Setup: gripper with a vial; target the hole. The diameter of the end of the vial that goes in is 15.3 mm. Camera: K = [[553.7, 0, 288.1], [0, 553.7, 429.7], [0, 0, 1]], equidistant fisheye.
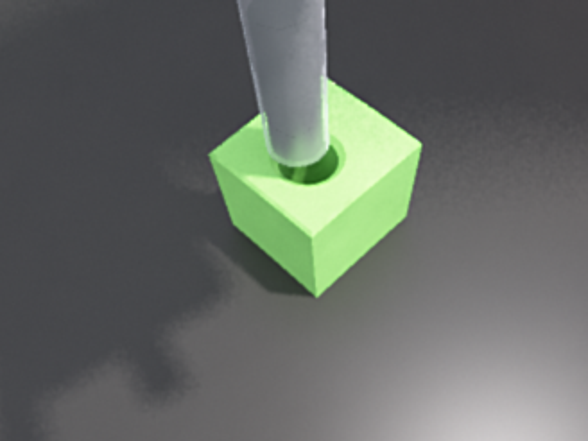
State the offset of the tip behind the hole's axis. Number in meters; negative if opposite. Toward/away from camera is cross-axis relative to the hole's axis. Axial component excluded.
0.0001
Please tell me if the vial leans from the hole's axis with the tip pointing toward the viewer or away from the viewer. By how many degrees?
0.0°
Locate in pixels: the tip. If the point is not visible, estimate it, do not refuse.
[297, 144]
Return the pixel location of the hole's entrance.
[307, 156]
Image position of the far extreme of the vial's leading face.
[295, 124]
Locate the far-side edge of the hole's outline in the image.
[305, 133]
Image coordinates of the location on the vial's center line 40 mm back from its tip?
[283, 24]
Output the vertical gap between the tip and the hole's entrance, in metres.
0.0052 m
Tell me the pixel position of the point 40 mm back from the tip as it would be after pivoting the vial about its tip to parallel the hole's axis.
[283, 24]
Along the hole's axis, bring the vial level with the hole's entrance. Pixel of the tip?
[299, 156]
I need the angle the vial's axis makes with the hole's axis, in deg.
0.0°
